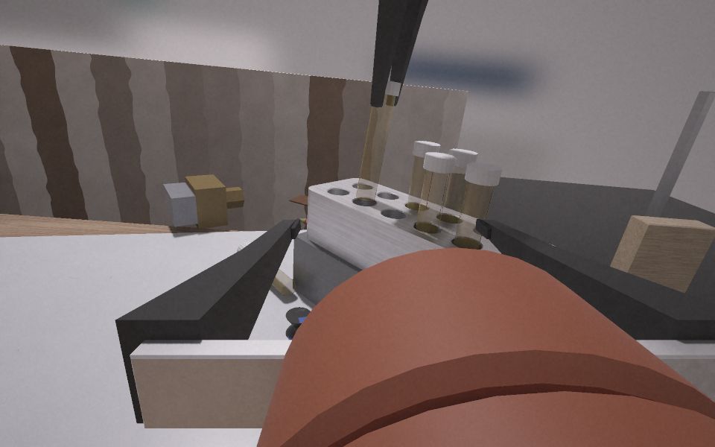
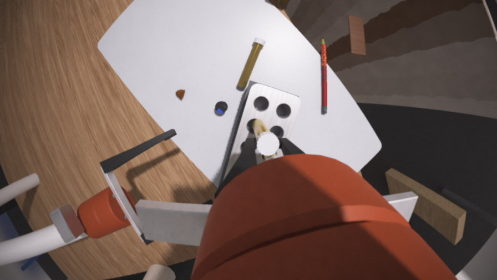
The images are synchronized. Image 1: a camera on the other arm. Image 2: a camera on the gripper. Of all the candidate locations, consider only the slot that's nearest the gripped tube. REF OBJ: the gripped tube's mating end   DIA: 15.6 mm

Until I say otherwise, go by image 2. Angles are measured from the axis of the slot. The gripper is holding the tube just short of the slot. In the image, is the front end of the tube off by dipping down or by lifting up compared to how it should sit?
up
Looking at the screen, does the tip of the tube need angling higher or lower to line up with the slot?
Lower
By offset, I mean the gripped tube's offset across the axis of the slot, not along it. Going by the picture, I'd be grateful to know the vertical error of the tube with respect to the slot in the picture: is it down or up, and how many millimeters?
Up, 1.8 mm
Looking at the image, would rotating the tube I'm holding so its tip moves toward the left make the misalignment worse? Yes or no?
Yes
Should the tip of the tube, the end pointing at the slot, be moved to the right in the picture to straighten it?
Yes
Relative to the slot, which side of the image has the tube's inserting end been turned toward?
Left
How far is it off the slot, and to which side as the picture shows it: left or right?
5.1 mm to the right
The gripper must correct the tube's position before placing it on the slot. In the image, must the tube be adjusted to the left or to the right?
To the left
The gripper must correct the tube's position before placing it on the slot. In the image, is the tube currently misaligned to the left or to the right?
To the right
